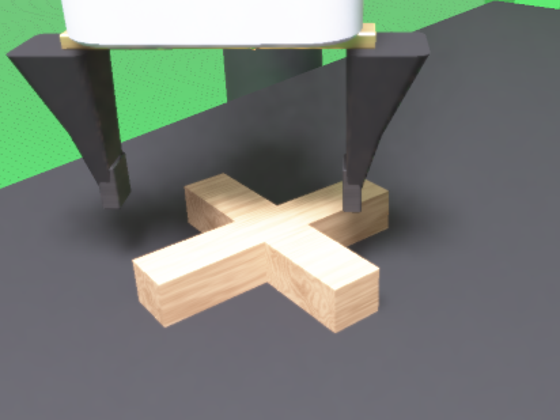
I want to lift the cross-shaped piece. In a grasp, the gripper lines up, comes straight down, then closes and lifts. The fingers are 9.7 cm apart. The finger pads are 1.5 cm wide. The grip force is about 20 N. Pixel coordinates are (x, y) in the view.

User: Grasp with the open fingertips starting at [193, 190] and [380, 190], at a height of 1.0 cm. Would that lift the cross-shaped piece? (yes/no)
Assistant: no
